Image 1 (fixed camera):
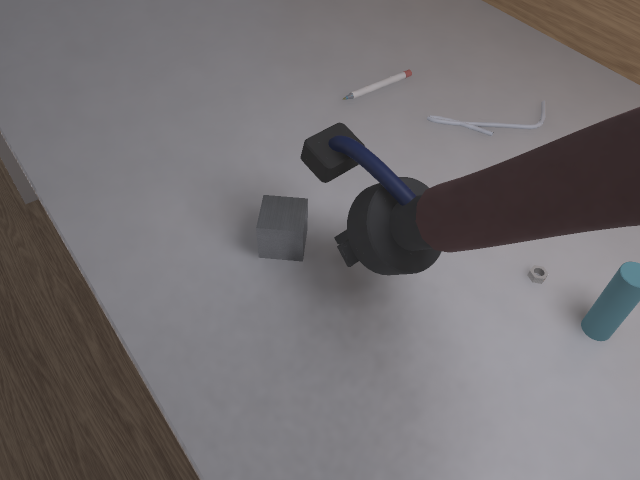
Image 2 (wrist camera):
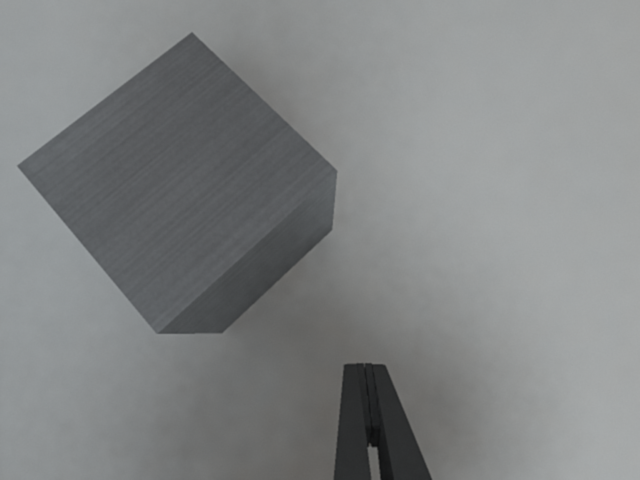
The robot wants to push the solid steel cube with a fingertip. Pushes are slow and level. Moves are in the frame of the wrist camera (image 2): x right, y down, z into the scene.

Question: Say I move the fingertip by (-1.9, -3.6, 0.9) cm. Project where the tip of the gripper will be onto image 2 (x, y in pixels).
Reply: (289, 228)

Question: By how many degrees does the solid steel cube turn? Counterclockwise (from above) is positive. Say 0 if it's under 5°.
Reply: 12

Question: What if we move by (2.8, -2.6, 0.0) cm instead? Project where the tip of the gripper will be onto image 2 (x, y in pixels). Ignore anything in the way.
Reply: (474, 266)

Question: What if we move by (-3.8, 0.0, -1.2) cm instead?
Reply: (198, 390)
